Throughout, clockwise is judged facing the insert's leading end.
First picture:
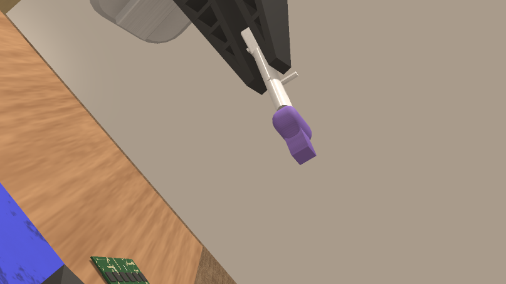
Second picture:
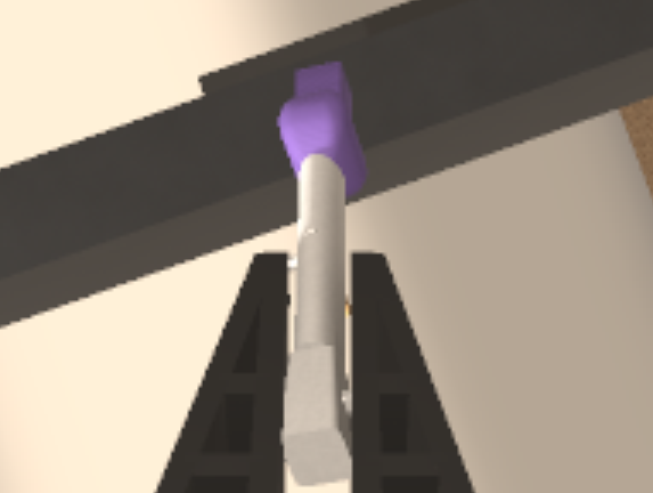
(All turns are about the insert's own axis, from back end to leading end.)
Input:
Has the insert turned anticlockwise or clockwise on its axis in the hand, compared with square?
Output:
Clockwise

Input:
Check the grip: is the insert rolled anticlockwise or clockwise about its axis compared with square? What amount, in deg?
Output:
Clockwise, 15°
